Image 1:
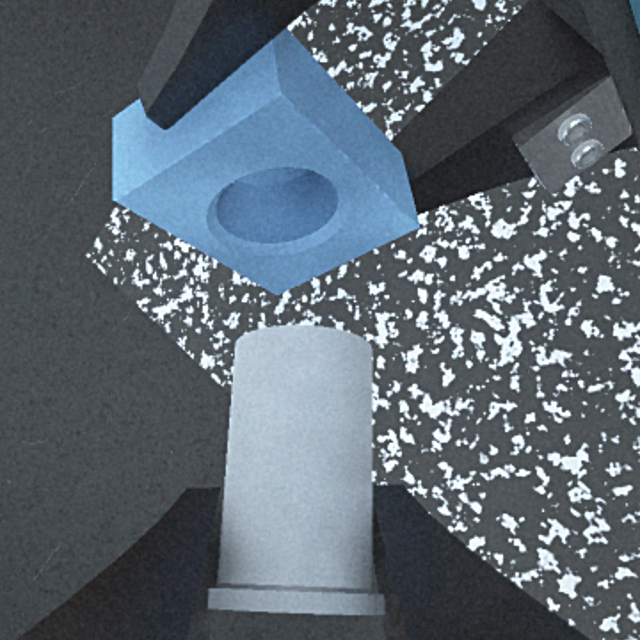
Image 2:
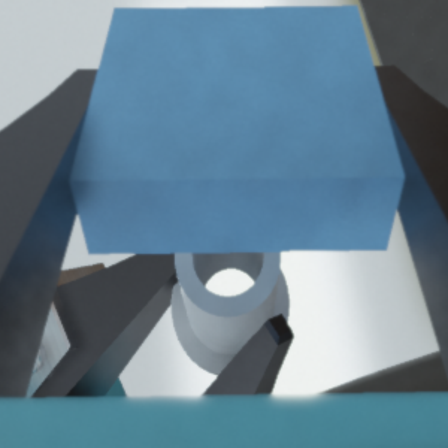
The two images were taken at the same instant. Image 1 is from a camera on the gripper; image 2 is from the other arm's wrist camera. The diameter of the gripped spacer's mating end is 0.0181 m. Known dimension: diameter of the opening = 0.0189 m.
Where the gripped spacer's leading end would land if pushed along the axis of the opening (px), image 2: [225, 165]
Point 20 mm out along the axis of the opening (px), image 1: [294, 331]
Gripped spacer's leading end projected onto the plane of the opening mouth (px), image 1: [283, 204]
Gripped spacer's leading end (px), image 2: [228, 253]
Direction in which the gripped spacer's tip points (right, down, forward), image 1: [0.04, -0.93, 0.37]
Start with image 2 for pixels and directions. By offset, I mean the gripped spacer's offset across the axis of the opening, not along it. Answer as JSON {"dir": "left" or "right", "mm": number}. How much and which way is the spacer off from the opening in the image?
{"dir": "left", "mm": 1.8}
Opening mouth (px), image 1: [278, 215]
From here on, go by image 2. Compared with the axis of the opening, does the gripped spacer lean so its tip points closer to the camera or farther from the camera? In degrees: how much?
Closer, 11°
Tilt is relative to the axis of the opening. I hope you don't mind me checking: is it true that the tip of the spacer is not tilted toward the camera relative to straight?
No
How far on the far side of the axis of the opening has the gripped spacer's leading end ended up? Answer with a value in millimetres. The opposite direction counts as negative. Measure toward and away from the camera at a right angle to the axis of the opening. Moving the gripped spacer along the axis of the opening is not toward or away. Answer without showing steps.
-2.1
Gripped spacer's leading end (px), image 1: [303, 349]
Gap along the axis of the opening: 24.2 mm
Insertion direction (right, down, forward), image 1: [-0.13, -0.87, 0.47]
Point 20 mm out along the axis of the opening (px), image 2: [238, 227]
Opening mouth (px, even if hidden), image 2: [237, 152]
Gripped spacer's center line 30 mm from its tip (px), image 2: [230, 300]
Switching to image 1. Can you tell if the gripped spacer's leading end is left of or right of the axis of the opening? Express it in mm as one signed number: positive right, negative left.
+0.9
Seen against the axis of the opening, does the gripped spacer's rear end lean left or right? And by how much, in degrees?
Left, 10°
